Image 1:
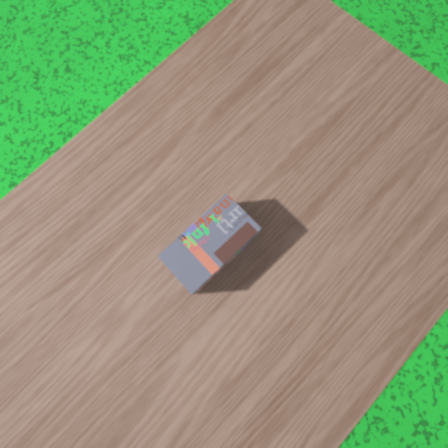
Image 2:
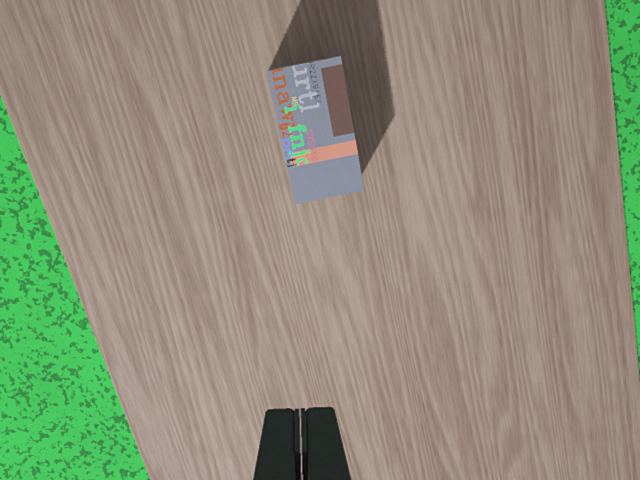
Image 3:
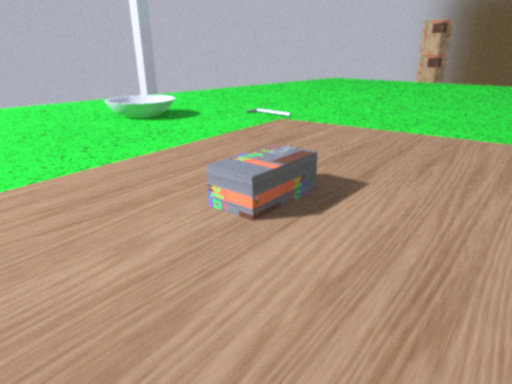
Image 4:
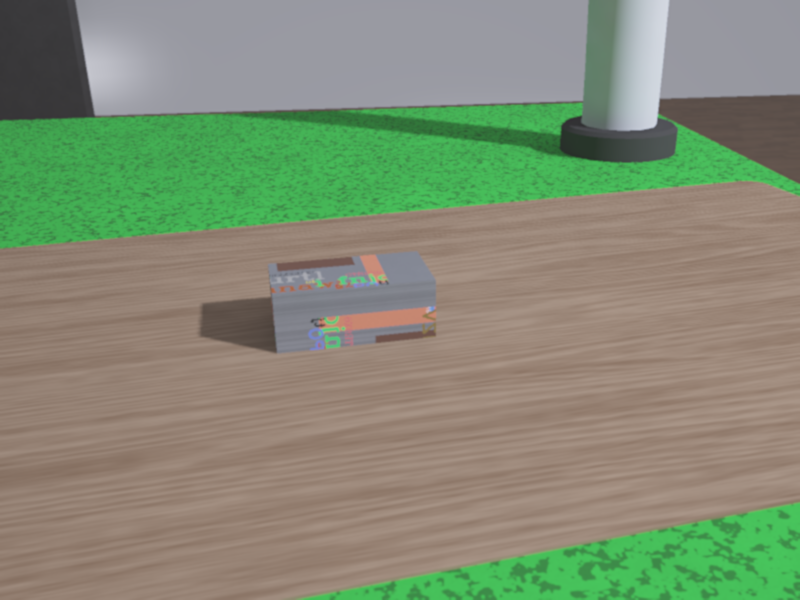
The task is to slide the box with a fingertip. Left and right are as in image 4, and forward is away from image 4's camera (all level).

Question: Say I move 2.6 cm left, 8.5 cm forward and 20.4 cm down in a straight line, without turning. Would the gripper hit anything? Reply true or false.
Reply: false
